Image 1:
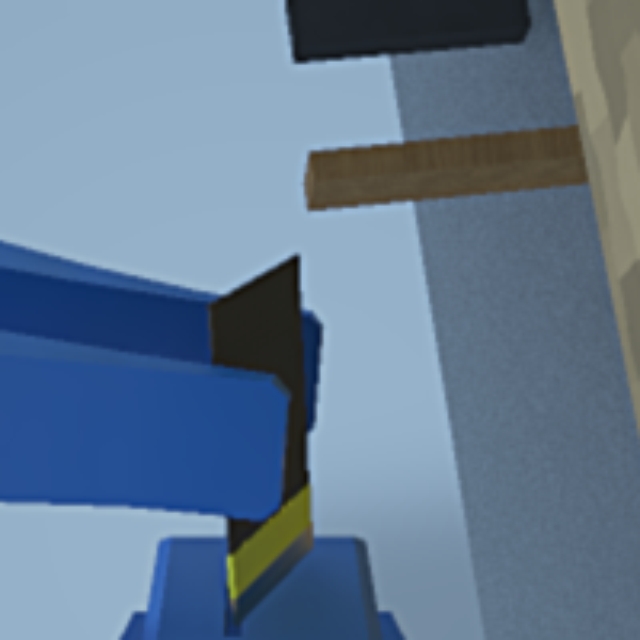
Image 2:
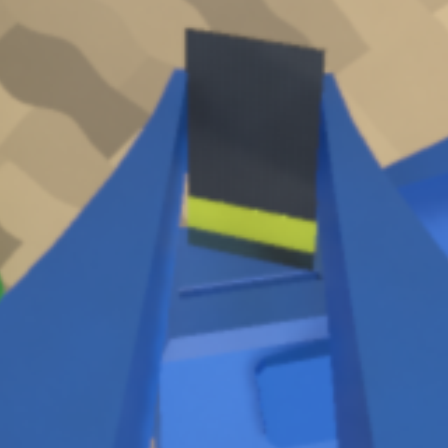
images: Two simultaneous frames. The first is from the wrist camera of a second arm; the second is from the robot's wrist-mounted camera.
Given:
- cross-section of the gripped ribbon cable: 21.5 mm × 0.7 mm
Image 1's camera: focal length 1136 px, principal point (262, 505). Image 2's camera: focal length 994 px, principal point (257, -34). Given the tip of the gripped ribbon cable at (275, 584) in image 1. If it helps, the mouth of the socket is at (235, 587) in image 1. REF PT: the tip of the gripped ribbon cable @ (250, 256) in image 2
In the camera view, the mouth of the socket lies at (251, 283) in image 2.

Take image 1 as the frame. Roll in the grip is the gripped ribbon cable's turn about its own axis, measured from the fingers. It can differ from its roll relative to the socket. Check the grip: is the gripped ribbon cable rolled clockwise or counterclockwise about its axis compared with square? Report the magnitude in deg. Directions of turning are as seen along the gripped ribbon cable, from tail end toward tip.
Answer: clockwise, 16 deg
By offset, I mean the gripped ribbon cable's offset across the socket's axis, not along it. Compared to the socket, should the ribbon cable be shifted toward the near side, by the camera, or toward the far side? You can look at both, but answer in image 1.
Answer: Toward the far side, 1.0 mm.
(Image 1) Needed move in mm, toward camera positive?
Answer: -1.0 mm
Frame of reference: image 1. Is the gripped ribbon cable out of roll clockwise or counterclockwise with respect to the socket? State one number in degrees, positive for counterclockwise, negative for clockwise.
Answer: -29
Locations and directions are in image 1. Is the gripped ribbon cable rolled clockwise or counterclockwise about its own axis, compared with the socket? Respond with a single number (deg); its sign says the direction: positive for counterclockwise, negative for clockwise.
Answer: -29
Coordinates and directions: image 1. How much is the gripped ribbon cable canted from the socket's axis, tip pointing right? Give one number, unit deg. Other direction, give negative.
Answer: 3
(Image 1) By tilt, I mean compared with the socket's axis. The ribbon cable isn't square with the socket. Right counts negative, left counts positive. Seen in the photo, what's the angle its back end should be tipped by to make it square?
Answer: -3°
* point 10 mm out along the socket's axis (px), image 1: (234, 520)
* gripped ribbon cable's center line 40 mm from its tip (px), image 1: (256, 288)
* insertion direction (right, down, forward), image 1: [0.00, 0.89, 0.46]
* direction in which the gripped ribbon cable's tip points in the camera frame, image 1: [0.06, 0.89, 0.46]
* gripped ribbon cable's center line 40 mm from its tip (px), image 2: (253, 46)
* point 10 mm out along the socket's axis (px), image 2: (251, 232)
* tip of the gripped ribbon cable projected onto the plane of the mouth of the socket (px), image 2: (249, 261)
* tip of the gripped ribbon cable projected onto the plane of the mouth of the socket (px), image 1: (275, 590)
